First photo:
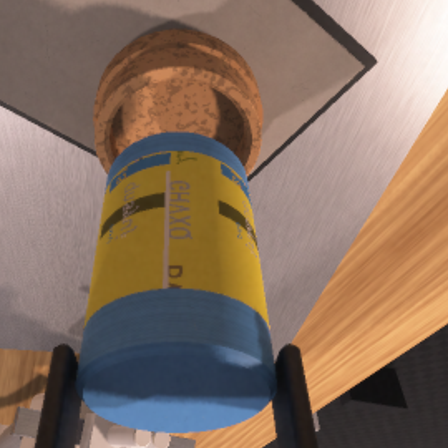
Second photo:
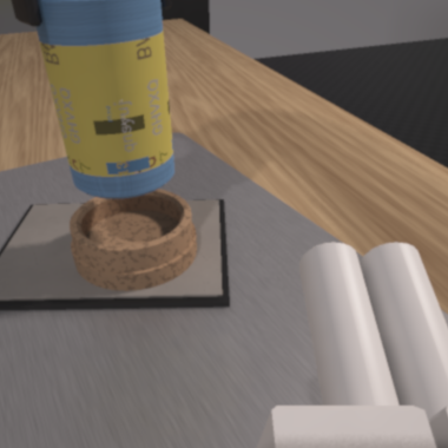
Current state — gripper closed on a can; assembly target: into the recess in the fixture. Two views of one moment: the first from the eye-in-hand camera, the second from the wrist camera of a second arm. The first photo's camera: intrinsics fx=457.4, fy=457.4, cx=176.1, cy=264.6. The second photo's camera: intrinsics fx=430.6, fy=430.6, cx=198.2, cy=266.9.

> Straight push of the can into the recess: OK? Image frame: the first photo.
Yes. It's lined up and straight, so guide it straight in.
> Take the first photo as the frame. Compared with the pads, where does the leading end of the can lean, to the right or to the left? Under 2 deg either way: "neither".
neither
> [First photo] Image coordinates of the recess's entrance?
(178, 147)
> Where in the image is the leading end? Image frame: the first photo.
(177, 188)
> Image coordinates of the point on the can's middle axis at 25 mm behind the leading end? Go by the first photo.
(177, 237)
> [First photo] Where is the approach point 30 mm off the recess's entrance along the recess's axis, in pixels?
(178, 197)
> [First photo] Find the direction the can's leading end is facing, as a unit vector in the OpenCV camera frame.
[0.00, -0.77, 0.64]
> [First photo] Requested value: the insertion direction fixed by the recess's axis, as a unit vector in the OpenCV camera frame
[0.00, -0.77, 0.63]
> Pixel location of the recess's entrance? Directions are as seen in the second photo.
(130, 215)
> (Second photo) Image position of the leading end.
(125, 176)
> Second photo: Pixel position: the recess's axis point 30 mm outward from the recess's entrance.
(122, 164)
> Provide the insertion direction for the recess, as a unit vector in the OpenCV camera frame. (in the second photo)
[0.04, 0.79, 0.61]
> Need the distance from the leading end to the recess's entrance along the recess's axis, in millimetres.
23.6 mm
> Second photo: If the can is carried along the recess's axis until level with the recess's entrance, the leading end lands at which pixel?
(131, 216)
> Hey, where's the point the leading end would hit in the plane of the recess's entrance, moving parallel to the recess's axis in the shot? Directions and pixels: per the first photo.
(177, 149)
